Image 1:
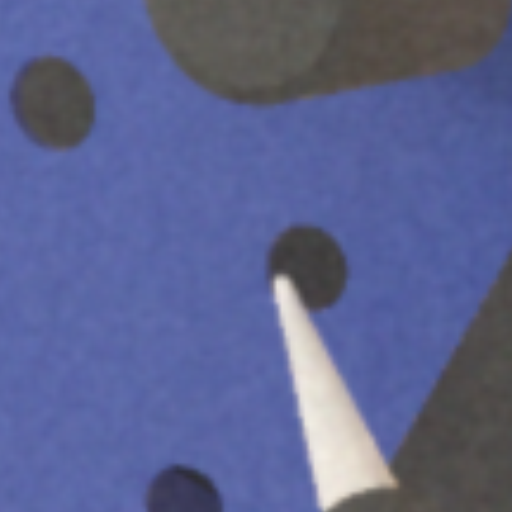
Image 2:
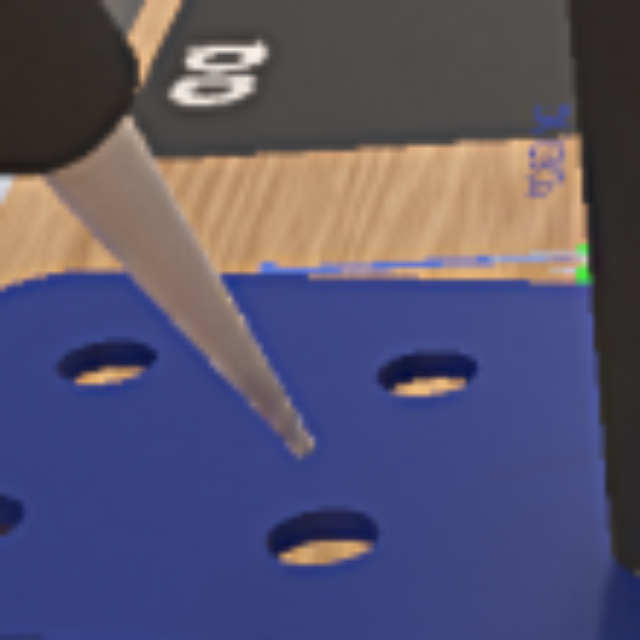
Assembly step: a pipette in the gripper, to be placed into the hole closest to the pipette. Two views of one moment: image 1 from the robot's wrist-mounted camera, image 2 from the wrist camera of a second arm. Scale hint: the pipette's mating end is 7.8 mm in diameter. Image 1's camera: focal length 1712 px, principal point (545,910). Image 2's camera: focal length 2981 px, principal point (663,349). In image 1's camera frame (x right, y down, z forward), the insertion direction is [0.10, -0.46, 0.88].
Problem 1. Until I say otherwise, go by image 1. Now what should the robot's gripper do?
Swing the pipette's tail end 21° left and 23° up in the image, pivoting on its tip. Shift the pipette 0.8 mm right. Then push it straight in.
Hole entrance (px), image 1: (305,269)
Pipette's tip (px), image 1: (282,283)
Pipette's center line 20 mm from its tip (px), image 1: (322,397)
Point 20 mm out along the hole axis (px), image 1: (259,297)
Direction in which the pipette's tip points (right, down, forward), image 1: [-0.28, -0.75, 0.60]
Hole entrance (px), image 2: (322,536)
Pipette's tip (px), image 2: (303,447)
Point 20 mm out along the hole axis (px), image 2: (292,299)
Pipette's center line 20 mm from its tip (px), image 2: (194,298)
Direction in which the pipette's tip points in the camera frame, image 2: [0.29, 0.55, 0.78]
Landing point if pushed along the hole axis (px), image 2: (314,532)
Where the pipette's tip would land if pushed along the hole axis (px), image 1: (298,273)
